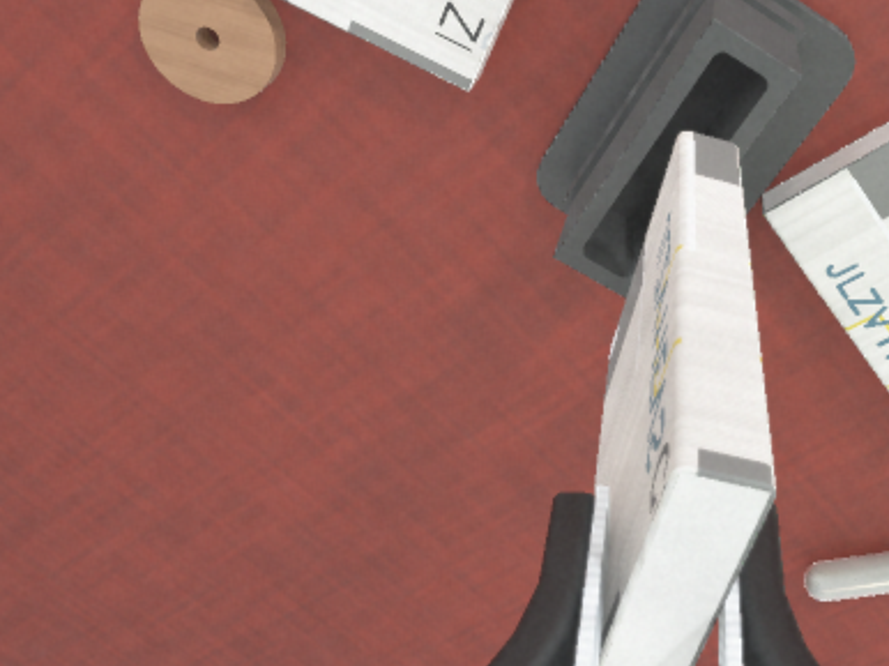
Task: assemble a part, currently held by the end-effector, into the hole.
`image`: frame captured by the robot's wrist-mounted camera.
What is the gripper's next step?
Swing the part's back end 3° left, pivoting on its leading end. Twist it 16° clockwise, as seen from its back end. Shift the part 3 mm left and 13 mm towards the camera. Then guide it straight in.
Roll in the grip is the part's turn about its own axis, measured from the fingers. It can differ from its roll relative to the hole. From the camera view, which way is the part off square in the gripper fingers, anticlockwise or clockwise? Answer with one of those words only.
clockwise
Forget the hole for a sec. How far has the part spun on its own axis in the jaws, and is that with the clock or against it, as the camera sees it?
14 degrees with the clock
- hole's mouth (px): [670, 172]
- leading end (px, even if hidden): [669, 256]
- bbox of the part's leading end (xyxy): [610, 129, 738, 365]
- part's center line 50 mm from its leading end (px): [665, 392]
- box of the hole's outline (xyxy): [578, 47, 772, 281]
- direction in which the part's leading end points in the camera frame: [0.02, -0.50, 0.86]
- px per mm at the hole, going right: 4.0
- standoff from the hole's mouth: 19 mm
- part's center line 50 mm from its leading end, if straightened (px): [653, 384]
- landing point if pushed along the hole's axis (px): [674, 220]
